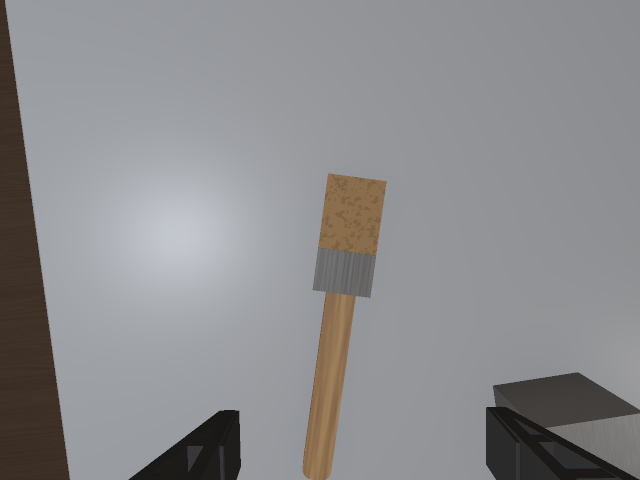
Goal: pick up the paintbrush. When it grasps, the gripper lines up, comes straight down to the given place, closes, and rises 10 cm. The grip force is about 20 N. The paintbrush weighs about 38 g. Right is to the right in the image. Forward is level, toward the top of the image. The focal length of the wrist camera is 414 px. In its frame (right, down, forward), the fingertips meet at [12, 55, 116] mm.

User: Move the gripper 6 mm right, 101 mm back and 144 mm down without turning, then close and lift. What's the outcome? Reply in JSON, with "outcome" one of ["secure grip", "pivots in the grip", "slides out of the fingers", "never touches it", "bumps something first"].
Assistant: {"outcome": "secure grip"}

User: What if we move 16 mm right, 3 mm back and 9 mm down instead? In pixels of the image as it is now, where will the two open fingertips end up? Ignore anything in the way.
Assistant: [299, 433] and [526, 430]

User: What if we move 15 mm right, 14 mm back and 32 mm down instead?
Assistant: [298, 428] and [490, 426]
